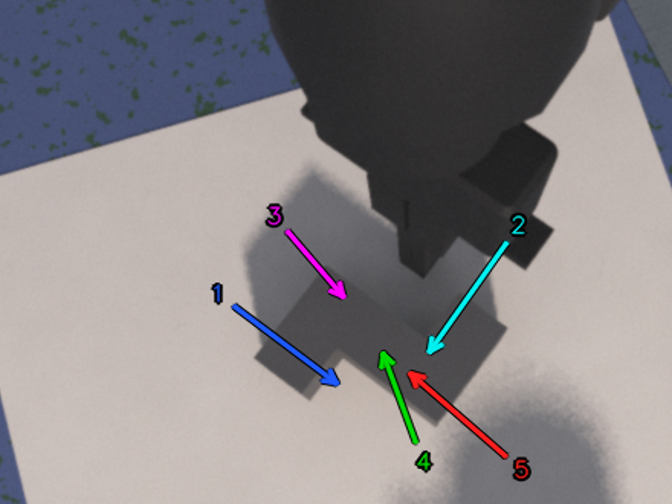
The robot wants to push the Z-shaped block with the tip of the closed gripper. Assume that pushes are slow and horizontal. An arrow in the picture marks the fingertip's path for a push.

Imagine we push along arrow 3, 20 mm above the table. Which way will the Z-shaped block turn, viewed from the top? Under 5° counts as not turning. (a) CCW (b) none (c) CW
b
